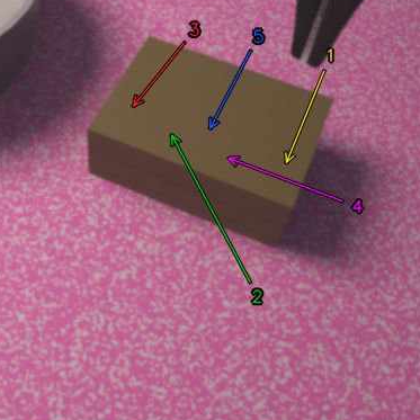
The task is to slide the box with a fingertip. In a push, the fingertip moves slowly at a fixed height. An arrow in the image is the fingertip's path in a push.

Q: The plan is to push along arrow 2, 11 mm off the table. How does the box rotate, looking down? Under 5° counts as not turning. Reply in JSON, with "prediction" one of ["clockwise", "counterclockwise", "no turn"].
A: {"prediction": "clockwise"}
